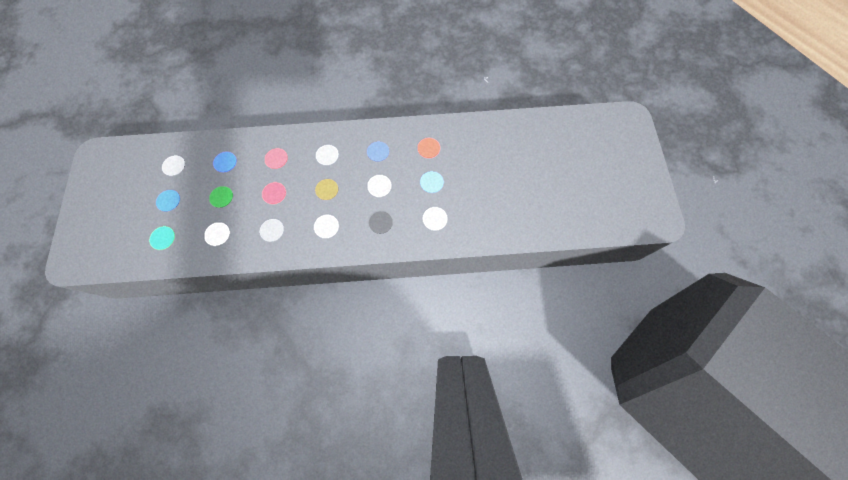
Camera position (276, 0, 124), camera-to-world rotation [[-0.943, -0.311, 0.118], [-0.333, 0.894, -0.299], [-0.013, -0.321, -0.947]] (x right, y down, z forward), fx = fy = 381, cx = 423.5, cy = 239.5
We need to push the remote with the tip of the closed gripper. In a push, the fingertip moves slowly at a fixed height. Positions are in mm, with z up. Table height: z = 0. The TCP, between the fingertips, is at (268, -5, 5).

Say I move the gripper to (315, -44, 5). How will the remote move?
It slides along with almost no turn.
